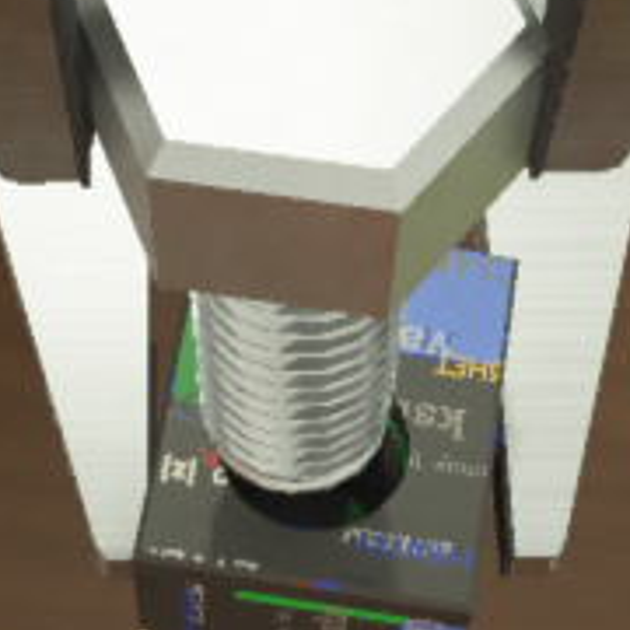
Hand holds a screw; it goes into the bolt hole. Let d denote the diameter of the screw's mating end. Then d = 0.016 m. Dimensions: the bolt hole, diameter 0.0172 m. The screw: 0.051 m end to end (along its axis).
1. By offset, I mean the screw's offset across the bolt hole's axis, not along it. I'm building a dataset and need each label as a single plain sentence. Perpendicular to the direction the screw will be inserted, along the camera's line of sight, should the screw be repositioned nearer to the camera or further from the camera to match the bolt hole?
It should be repositioned further from the camera.
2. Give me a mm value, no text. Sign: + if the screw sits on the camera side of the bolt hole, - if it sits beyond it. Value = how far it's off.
2.1
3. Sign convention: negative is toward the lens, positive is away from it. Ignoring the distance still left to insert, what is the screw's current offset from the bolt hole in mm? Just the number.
-2.1
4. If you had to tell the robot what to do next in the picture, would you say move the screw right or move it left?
I'd say move it right.
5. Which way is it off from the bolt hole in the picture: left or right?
Left
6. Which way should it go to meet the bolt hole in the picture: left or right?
Right
